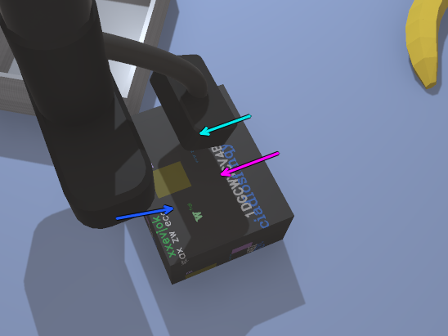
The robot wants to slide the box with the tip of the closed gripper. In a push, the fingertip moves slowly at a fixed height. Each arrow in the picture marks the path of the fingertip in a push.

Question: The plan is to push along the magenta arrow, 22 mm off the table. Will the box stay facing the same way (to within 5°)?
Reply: Yes.
